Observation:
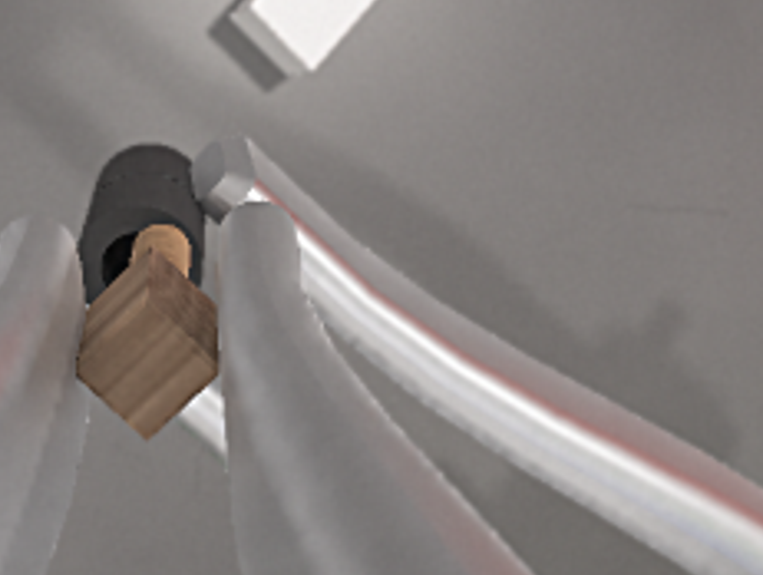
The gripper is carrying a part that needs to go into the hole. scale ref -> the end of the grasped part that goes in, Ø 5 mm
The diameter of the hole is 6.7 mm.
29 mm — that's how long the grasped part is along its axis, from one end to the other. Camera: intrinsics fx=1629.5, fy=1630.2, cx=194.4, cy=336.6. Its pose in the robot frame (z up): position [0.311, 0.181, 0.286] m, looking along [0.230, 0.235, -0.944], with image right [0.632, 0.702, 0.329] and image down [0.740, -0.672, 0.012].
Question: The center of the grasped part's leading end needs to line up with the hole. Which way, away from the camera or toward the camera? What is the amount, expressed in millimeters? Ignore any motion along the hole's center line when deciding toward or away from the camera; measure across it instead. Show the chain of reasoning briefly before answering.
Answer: Leading end at (161, 251), hole at (138, 268)
Gap along the axis ≈ 1.4 mm
Pushed straight in, it lands at (162, 246)
Its miss has a component of 25.2 px toward the camera
Scale that way ≈ 10.81 px/mm
Offset = 25.2 / 10.81 = 2.3 mm
So: Away, 2.3 mm

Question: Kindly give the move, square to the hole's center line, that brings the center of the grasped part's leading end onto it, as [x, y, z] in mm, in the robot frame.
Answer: [0.2, -2.6, -1.4]

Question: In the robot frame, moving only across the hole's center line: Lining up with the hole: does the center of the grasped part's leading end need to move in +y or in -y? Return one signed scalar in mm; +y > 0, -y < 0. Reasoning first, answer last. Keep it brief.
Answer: Move right ≈ -1.8 mm, along [0.74, 0.60, 0.29]
Move away from the camera ≈ 2.3 mm, along [0.67, -0.65, -0.36]
y: -1.8 × 0.6 + 2.3 × -0.65 = -2.6 mm
So: -2.6

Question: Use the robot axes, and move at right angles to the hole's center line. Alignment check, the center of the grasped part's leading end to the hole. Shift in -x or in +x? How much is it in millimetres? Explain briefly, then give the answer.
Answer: Move right ≈ -1.8 mm, along [0.74, 0.60, 0.29]
Move away from the camera ≈ 2.3 mm, along [0.67, -0.65, -0.36]
x: -1.8 × 0.74 + 2.3 × 0.67 = 0.2 mm
So: +x, 0.2 mm
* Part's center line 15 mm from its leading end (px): (154, 308)
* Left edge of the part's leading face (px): (133, 247)
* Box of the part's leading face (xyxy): [133, 224, 189, 278]
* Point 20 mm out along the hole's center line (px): (124, 348)
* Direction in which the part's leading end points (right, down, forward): [0.02, -0.35, 0.94]
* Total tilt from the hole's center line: 0 degrees
